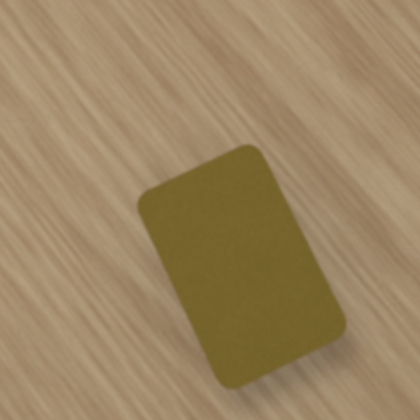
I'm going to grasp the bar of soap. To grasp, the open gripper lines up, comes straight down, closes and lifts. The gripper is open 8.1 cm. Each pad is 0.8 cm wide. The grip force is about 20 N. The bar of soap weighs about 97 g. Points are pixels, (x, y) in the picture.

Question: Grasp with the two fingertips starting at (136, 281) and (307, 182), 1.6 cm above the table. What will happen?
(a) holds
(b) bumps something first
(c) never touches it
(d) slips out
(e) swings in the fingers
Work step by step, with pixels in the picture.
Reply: Way in: clear.
The fingers overlap it by 0.9 cm from their tips.
Width at the pads: 5.5 cm
Once gripped, the pads press on it head-on.
Weight: about 97 g
Center of mass: (240, 267), 1.6 cm horizontally from the middle of where it's gripped
The pads can hold that.
Answer: a
